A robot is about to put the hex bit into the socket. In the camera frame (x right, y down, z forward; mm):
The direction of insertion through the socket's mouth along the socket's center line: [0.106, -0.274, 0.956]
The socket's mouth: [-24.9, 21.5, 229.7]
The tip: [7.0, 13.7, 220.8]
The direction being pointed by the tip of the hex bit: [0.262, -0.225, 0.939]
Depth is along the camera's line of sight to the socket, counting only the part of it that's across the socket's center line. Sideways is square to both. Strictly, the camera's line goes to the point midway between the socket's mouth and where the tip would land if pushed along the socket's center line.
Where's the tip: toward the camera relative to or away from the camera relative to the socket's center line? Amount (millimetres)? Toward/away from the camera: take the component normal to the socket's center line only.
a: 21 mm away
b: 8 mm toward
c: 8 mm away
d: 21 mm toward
d
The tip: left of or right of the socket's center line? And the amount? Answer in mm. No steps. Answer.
Right, 26 mm
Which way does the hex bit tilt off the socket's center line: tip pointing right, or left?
Right
